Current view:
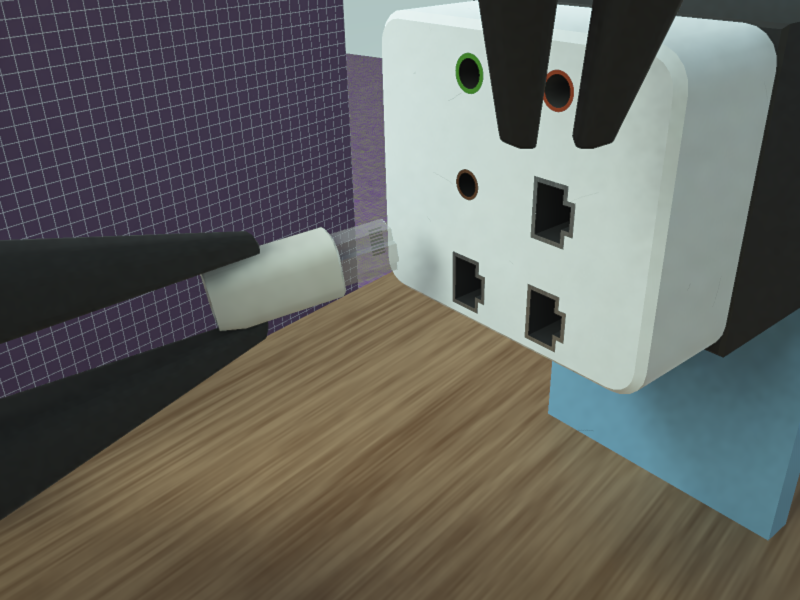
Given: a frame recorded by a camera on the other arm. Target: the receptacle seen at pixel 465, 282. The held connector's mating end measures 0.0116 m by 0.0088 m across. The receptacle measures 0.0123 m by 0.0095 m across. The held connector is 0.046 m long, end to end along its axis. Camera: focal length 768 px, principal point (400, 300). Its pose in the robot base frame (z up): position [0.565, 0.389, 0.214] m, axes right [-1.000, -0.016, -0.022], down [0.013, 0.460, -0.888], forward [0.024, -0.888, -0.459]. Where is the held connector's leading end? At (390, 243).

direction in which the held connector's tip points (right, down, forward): [0.91, -0.31, 0.27]
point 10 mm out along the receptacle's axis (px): (436, 294)
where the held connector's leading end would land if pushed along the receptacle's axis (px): (431, 229)
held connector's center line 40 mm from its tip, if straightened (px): (250, 291)

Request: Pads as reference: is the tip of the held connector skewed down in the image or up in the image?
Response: up

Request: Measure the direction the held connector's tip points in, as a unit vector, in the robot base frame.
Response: [-0.91, -0.39, 0.13]

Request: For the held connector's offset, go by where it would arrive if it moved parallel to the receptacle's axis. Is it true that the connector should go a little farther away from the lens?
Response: No

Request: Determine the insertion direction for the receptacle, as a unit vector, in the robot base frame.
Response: [-0.76, -0.65, 0.00]

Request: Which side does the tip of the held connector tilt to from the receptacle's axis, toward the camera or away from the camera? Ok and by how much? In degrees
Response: toward, 18 deg

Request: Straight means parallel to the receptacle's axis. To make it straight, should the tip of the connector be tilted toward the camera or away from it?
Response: The tip should be tilted 18° away from the camera.
